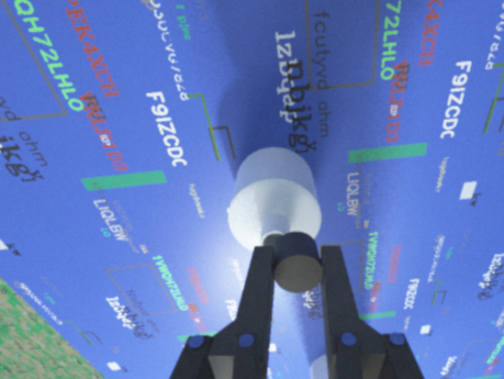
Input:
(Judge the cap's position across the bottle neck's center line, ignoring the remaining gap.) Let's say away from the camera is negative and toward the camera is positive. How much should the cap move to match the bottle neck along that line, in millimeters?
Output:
-1.9 mm
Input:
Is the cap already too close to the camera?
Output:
Yes
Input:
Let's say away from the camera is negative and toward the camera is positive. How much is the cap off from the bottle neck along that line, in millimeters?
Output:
+1.9 mm
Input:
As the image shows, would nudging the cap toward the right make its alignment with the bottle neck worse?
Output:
Yes
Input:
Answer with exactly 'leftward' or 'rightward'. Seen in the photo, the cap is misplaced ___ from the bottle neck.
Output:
rightward
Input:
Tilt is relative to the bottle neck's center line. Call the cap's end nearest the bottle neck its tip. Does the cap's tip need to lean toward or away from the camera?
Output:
It needs to lean toward the camera.
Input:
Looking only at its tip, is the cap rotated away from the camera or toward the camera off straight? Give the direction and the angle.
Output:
Away from the camera, 5°
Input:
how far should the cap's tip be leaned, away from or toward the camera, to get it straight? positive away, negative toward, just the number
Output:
-5°
